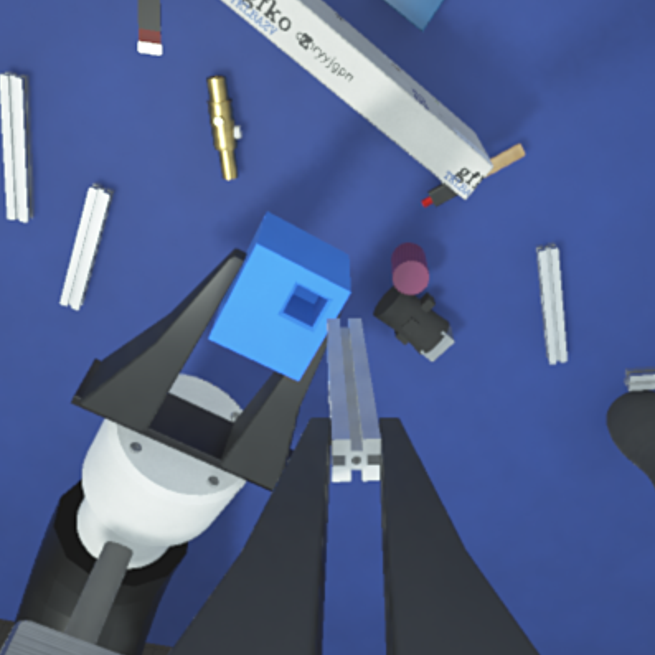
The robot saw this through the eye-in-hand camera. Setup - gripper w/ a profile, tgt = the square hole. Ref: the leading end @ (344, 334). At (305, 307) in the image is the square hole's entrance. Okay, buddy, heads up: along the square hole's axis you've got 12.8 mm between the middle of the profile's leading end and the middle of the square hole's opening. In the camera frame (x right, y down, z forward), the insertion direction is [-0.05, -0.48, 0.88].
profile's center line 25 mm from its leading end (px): (347, 368)
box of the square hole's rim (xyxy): [282, 285, 328, 328]
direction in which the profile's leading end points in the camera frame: [-0.07, -0.43, 0.90]
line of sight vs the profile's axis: 22 degrees
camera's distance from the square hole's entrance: 22.7 cm
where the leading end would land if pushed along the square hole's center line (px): (343, 317)
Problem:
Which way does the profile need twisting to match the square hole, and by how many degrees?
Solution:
Clockwise, 29°
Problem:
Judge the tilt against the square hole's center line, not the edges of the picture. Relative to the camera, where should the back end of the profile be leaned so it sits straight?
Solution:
Away from the camera
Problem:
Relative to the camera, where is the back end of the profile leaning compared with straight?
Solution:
Toward the camera
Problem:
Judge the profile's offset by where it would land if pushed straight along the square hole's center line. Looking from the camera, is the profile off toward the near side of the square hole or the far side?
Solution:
Far side
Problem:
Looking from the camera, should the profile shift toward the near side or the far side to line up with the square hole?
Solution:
Near side
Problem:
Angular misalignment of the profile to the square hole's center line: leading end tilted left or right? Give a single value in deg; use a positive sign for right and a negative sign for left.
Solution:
-1
